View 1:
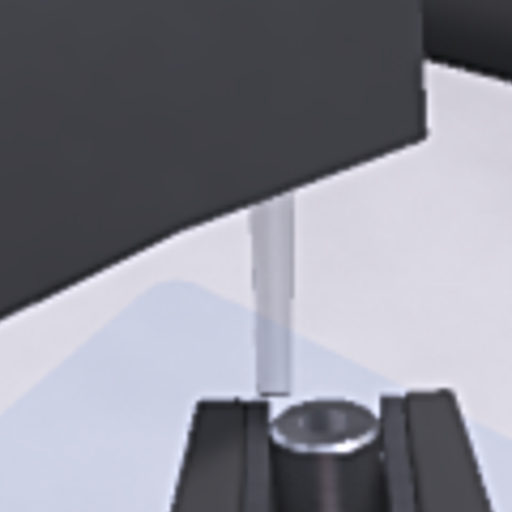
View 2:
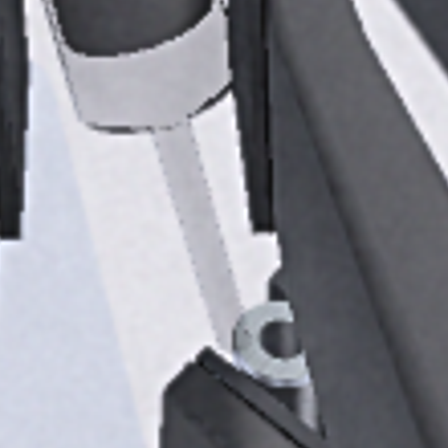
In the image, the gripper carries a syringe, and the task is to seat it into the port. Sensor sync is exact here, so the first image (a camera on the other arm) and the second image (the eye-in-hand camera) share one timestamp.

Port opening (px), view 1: [325, 421]
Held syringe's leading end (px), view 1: [274, 394]
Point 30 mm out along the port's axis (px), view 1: [299, 48]
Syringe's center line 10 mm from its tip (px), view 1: [271, 266]
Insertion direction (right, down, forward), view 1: [0.07, 0.99, 0.14]
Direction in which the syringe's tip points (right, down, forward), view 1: [0.01, 0.98, -0.19]
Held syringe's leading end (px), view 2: [234, 342]
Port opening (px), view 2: [281, 339]
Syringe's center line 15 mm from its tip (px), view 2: [185, 176]
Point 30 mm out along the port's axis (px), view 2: [271, 49]
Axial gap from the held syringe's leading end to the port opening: 1 mm
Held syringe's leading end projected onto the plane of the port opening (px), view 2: [234, 354]
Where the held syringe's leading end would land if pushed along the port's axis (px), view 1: [275, 410]

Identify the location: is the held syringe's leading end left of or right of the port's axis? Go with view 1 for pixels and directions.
Left

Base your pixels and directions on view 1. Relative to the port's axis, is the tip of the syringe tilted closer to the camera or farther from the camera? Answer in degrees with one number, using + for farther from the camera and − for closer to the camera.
-19

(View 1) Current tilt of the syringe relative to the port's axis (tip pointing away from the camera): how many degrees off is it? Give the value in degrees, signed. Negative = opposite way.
-19
